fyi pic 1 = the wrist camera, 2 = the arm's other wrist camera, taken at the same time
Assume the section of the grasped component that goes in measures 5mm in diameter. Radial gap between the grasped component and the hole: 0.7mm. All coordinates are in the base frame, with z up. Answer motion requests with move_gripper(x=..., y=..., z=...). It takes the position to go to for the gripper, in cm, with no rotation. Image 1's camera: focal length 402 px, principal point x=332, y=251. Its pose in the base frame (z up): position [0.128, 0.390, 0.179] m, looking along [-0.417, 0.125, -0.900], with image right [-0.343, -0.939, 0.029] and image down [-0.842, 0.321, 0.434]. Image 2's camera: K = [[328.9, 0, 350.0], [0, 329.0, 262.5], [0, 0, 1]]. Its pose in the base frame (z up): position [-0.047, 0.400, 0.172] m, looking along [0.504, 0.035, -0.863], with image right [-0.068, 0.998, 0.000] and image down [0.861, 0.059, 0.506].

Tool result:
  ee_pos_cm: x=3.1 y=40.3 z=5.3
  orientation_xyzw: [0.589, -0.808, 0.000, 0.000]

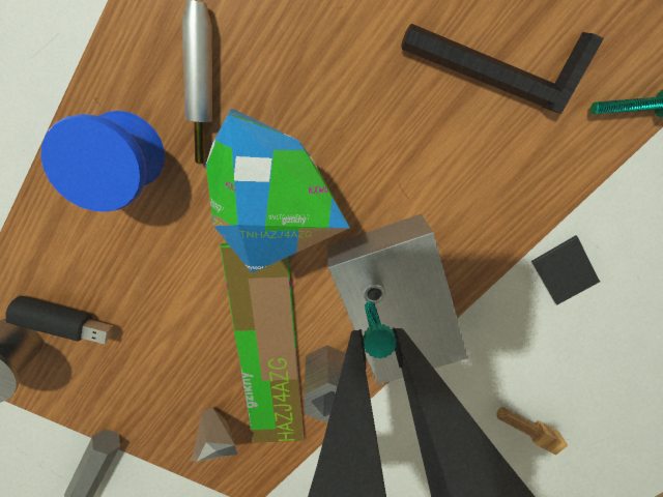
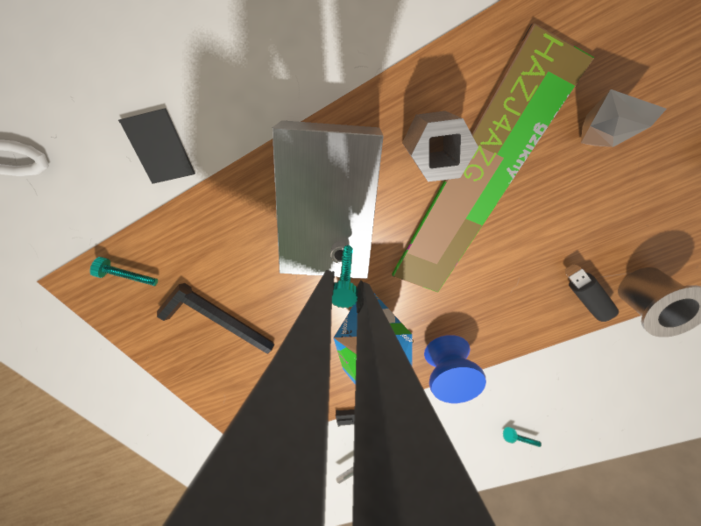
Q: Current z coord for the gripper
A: 5.3 cm
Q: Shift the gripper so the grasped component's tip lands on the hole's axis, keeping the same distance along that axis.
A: move_gripper(x=3.6, y=39.9, z=5.3)
